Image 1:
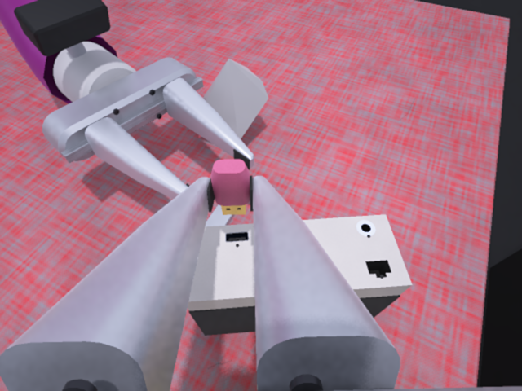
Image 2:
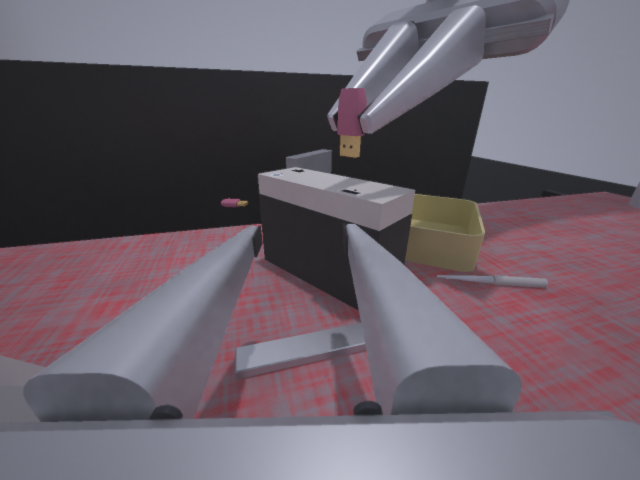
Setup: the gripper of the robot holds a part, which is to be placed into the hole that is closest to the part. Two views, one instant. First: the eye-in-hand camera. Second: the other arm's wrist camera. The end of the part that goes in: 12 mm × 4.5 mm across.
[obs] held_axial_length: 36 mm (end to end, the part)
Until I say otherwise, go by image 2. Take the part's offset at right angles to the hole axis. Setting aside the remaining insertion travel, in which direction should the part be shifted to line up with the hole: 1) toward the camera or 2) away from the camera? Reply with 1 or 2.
2
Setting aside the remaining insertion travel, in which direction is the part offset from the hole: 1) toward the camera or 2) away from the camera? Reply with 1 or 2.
1
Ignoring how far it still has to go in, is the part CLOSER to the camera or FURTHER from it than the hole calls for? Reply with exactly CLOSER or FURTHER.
CLOSER
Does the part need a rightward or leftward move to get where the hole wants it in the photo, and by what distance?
Rightward, 1.8 mm
